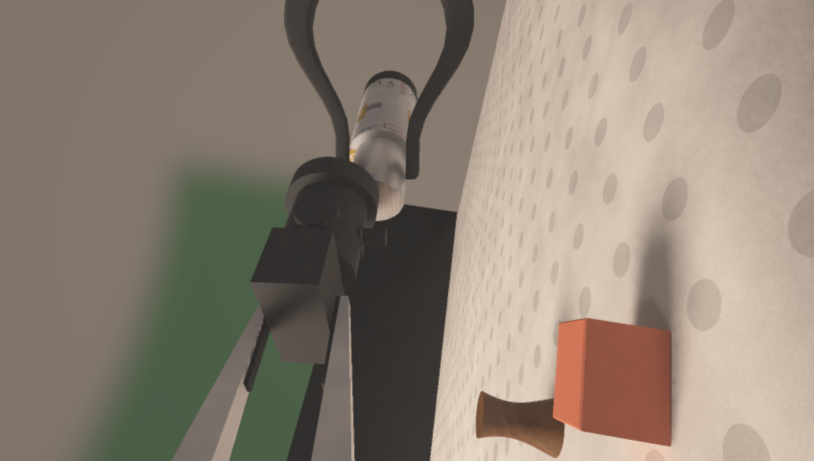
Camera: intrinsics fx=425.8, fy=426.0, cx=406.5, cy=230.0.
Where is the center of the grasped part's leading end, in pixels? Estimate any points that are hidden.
[335, 193]

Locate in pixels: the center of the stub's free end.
[374, 200]

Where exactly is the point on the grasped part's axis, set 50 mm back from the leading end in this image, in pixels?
[308, 291]

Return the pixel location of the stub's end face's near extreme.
[379, 180]

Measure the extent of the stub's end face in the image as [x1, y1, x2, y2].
[349, 180, 399, 220]

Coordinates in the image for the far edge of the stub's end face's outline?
[369, 219]

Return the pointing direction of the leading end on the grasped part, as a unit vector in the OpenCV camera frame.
[0.05, -0.69, 0.72]

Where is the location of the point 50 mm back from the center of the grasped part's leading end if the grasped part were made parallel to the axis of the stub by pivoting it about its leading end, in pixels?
[310, 286]

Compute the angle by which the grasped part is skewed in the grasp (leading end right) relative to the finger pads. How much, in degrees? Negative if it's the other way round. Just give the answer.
3.1

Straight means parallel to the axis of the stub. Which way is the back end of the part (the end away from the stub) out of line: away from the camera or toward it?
Away from the camera

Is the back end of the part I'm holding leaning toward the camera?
No.

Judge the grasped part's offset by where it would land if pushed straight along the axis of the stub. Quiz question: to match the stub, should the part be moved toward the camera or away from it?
Away from it

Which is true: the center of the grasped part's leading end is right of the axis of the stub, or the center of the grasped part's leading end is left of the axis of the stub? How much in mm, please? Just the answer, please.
left, 16 mm

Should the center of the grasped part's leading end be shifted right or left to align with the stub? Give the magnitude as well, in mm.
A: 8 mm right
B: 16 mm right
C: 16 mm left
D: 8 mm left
B
